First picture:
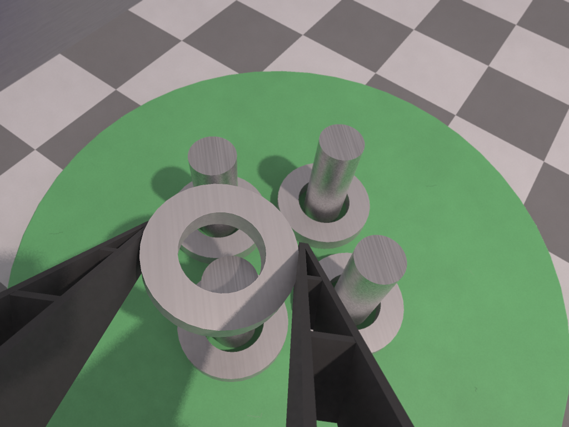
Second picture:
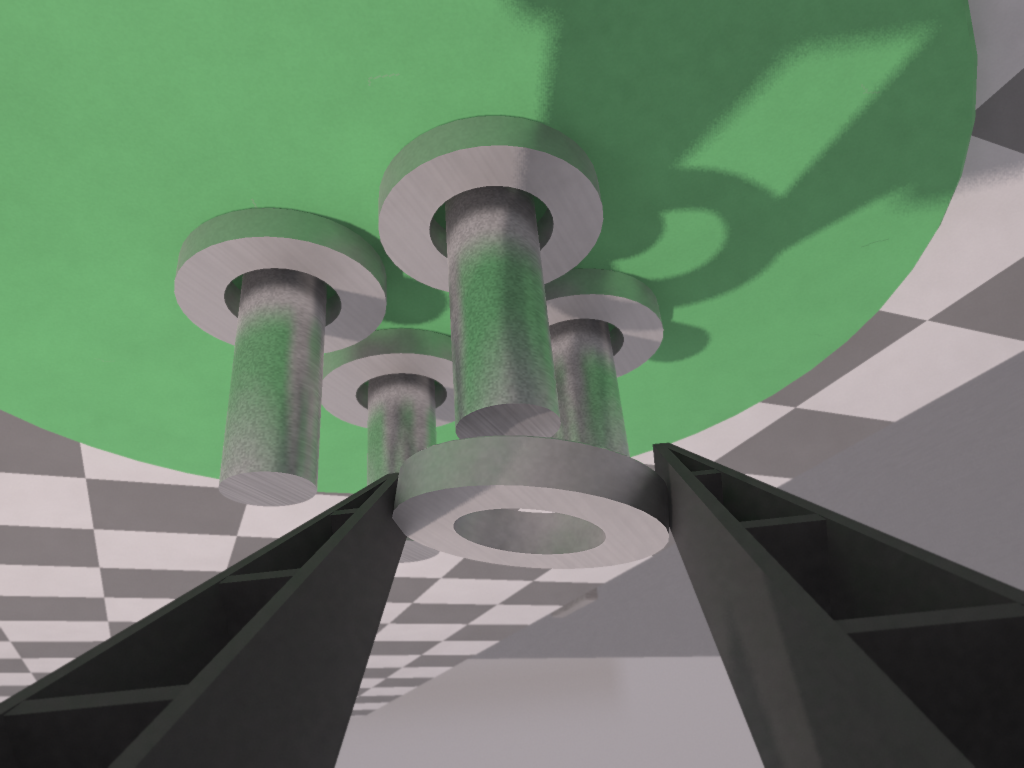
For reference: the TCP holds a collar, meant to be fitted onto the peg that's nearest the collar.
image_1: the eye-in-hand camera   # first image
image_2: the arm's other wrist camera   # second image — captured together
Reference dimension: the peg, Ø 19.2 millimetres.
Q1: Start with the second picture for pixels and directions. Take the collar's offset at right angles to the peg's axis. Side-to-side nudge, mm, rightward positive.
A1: -3.3 mm
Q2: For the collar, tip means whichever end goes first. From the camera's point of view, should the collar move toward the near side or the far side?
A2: Toward the near side.
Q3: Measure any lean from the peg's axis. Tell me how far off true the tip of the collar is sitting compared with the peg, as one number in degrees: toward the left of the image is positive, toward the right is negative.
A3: -9°
